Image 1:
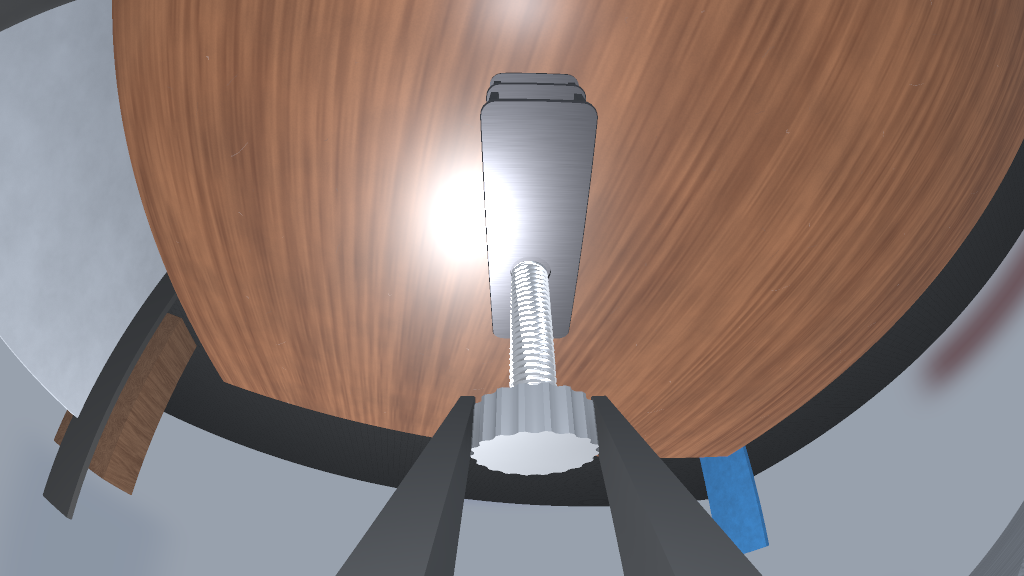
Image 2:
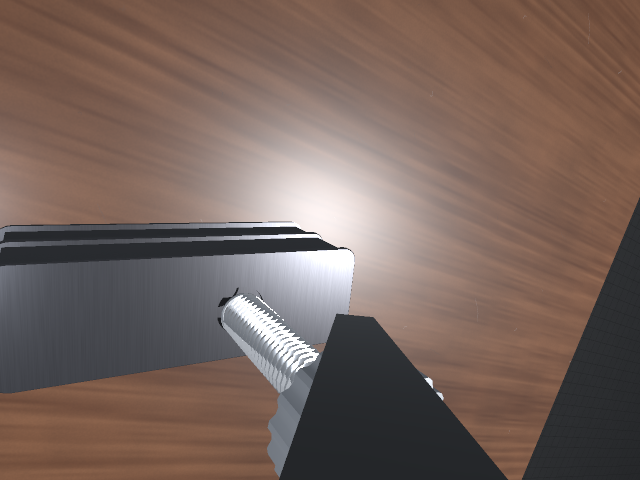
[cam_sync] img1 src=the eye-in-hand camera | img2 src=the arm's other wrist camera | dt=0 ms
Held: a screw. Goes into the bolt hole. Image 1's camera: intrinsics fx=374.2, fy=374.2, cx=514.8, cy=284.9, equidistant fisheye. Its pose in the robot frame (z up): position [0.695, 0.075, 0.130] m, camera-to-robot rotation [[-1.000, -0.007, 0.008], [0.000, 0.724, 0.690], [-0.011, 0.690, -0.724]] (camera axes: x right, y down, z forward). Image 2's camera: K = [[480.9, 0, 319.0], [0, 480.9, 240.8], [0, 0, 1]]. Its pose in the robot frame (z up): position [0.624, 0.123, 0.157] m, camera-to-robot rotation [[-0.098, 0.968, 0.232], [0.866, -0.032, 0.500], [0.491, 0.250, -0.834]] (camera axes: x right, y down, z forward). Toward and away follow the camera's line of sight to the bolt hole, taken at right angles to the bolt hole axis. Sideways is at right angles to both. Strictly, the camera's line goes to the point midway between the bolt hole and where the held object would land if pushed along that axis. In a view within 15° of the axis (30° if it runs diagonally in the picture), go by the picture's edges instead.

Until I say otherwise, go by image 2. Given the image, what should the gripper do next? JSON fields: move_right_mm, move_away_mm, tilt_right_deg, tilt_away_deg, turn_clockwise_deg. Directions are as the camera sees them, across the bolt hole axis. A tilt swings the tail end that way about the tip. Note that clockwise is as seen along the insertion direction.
{"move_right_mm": 0.5, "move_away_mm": -0.3, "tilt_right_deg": 0, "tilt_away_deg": 0, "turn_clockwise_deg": 0}
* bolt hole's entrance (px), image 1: (530, 272)
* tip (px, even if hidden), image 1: (529, 273)
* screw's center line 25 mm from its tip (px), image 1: (530, 317)
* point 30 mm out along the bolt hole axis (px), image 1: (532, 324)
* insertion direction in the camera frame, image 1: [0.01, -0.69, 0.72]
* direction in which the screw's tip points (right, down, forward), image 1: [0.00, -0.69, 0.72]
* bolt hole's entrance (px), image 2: (240, 310)
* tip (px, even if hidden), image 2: (241, 313)
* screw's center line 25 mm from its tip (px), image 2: (270, 342)
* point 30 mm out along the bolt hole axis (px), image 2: (276, 347)
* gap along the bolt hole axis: 1.2 mm
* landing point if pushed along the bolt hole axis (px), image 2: (240, 311)
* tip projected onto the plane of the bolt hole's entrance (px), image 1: (529, 271)
